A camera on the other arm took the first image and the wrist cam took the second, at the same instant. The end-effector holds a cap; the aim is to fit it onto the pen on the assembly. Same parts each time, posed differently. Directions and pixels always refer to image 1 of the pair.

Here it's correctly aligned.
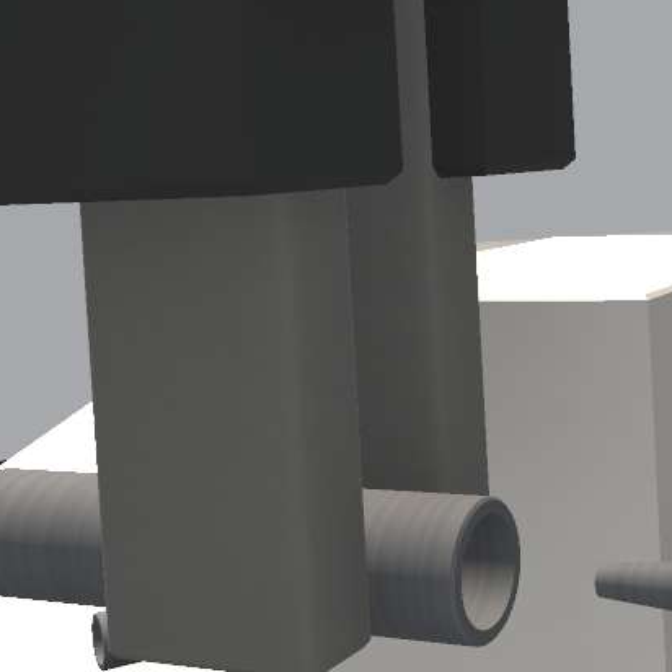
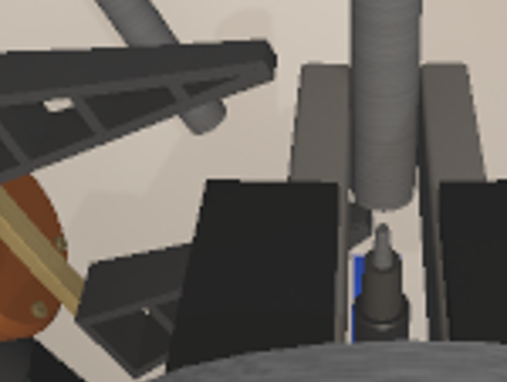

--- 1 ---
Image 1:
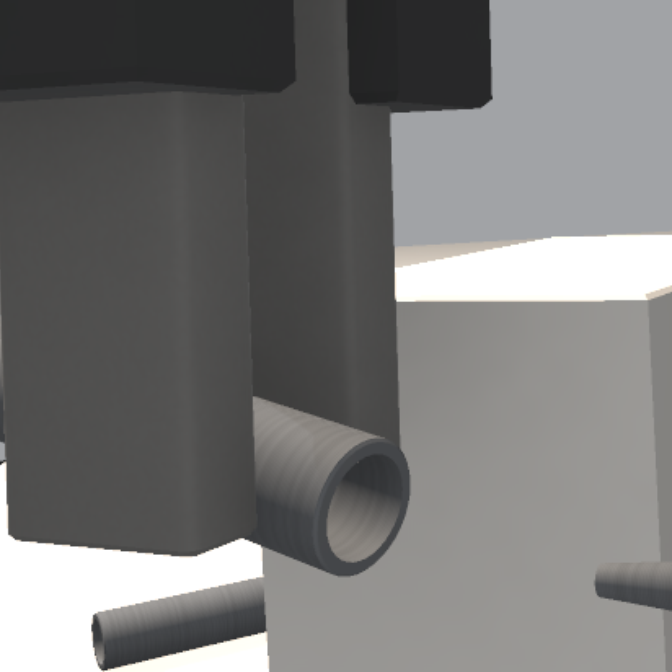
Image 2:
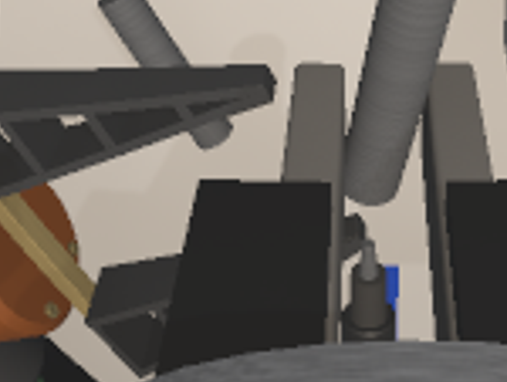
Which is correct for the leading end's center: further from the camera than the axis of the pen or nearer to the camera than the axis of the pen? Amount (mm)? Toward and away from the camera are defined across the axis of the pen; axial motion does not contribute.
1.4 mm nearer
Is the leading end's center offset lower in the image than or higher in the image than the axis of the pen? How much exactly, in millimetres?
4.6 mm higher
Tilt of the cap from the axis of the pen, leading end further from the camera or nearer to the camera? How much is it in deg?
6° nearer
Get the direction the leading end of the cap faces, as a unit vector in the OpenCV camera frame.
[0.84, 0.15, -0.52]

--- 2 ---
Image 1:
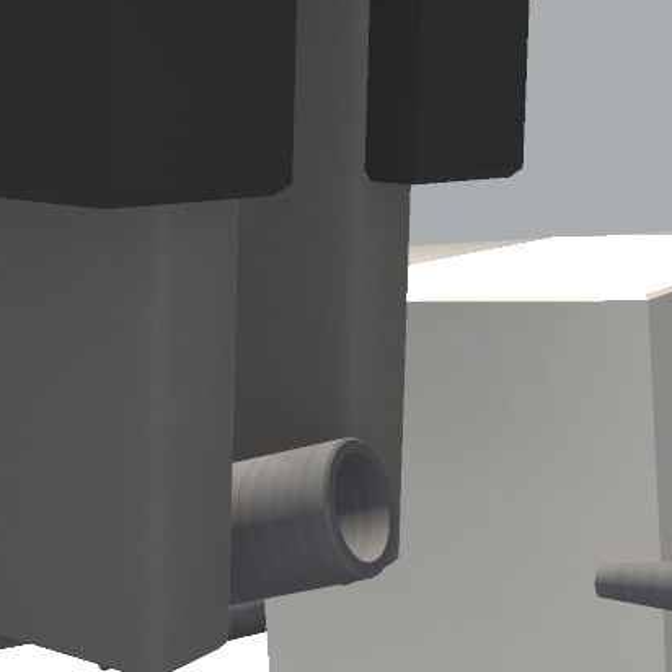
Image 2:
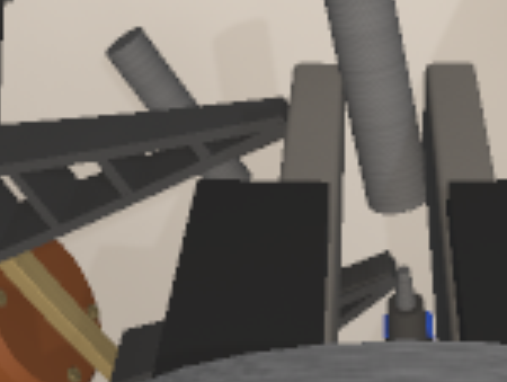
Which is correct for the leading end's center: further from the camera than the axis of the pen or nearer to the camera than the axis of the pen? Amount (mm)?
1.4 mm nearer
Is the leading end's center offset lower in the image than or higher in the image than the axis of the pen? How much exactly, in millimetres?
4.7 mm higher
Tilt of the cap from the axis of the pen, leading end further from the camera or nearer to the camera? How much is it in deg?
3° further
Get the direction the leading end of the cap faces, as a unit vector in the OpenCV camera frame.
[0.93, -0.24, -0.26]
